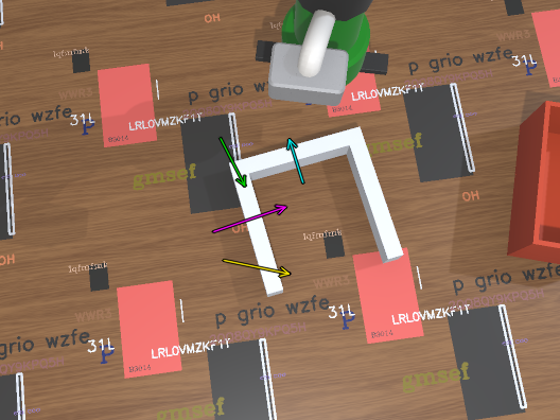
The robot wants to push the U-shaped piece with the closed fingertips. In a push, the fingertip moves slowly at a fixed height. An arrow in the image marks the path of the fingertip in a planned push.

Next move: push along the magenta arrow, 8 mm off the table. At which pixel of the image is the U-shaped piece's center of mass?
(309, 195)

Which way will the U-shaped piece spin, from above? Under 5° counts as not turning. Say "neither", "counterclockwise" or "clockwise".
neither
